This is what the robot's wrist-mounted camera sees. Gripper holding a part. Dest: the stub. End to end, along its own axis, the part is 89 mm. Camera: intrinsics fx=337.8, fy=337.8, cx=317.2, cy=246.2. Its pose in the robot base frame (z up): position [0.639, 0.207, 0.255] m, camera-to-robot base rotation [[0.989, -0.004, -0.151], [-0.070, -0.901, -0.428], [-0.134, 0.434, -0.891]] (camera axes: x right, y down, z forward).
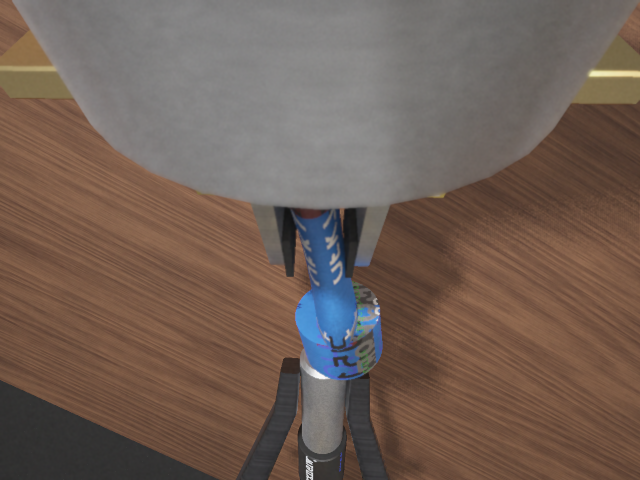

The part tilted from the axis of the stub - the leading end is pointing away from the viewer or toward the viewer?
away

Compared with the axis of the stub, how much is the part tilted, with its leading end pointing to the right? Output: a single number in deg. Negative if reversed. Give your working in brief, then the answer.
Leading end at (343, 344)
50 mm back along its center line: (326, 258)
If it were straight, that would be at (350, 247)
The difference has a component of 23.1 px to the left
At about 2.84 px/mm, that's 23.1 / 2.84 = 8.1 mm
Its rear end leans asin(8.1 / 50) = 9° that way, so its leading end points to the right
So: 9

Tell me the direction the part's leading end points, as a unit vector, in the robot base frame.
[0.07, -0.97, -0.23]

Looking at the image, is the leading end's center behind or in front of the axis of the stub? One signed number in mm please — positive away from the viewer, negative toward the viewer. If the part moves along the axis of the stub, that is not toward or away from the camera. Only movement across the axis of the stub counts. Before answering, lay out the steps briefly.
Leading end at (343, 344), stub at (324, 355)
Gap along the axis ≈ 11.9 mm
Pushed straight on, it lands at (342, 363)
Its miss has a component of 6.9 px toward the viewer
Scale that way ≈ 1.74 px/mm
Offset = 6.9 / 1.74 = 4.0 mm
So: -4.0

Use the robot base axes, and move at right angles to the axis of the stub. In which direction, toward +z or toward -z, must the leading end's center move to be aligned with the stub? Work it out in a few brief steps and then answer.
Move to the right ≈ -8.5 mm, along [0.99, -0.08, -0.06]
Move away from the viewer ≈ 4.0 mm, along [-0.05, 0.10, -0.99]
z: -8.5 × -0.06 + 4.0 × -0.99 = -3.4 mm
So: -z

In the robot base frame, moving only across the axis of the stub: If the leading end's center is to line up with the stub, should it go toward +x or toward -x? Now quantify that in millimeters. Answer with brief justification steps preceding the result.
Move to the right ≈ -8.5 mm, along [0.99, -0.08, -0.06]
Move away from the viewer ≈ 4.0 mm, along [-0.05, 0.10, -0.99]
x: -8.5 × 0.99 + 4.0 × -0.05 = -8.6 mm
So: -x, 8.6 mm

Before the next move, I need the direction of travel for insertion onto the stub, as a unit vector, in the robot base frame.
[-0.09, -0.99, -0.09]
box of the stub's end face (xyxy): [304, 340, 344, 371]
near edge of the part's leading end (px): (343, 380)
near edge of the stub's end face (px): (322, 371)
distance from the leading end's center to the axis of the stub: 9.4 mm
